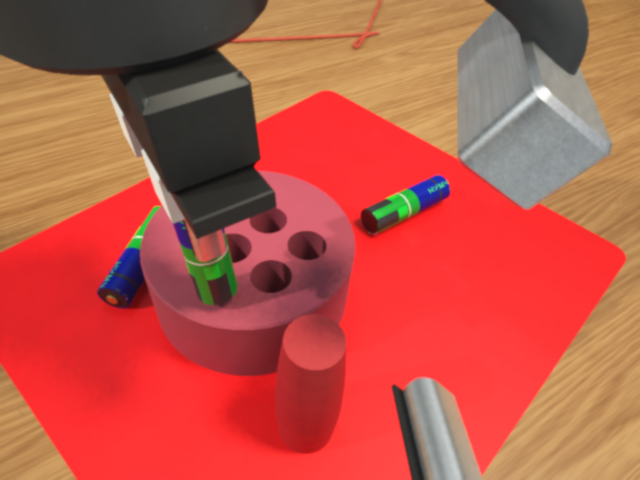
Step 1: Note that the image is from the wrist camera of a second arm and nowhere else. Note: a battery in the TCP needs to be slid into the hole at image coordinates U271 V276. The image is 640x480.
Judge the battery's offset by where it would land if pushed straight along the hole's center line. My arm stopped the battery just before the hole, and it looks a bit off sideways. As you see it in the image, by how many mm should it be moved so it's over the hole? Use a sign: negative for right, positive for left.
-25.0 mm
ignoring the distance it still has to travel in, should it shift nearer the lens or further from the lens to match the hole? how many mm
further from the lens, 9.0 mm
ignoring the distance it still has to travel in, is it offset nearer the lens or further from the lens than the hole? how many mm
nearer the lens, 9.0 mm
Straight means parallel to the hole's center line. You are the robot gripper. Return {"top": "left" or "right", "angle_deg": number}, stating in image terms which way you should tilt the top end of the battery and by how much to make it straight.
{"top": "right", "angle_deg": 5}
